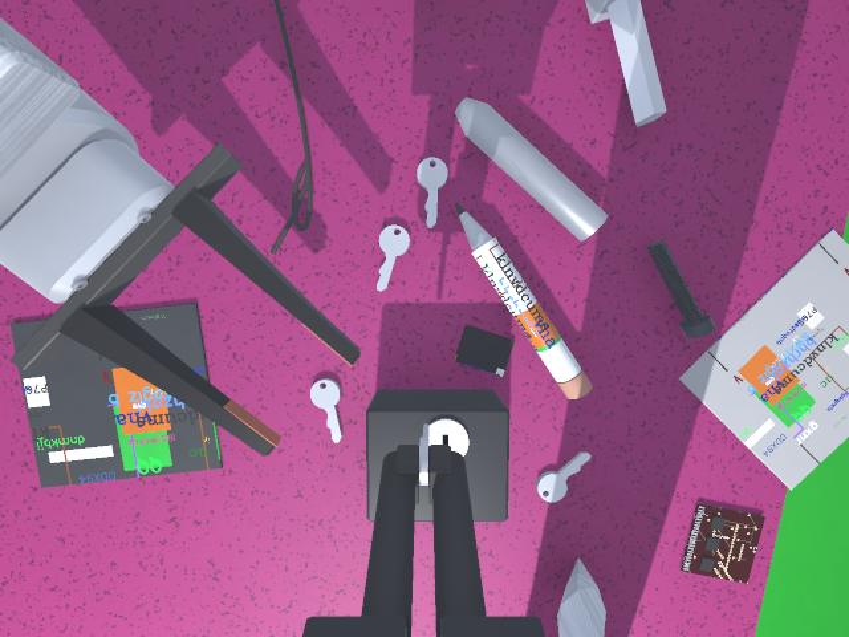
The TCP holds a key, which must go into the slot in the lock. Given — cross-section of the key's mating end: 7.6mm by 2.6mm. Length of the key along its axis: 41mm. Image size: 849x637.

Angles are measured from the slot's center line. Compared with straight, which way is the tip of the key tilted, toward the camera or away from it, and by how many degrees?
Toward the camera, 2°
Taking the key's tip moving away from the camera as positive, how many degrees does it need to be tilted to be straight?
2°
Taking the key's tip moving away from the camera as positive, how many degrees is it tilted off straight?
-2°
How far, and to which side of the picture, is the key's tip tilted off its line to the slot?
2° to the right
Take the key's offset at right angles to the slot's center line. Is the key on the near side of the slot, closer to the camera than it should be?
Yes
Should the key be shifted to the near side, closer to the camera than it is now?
No
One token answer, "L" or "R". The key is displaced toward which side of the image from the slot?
L
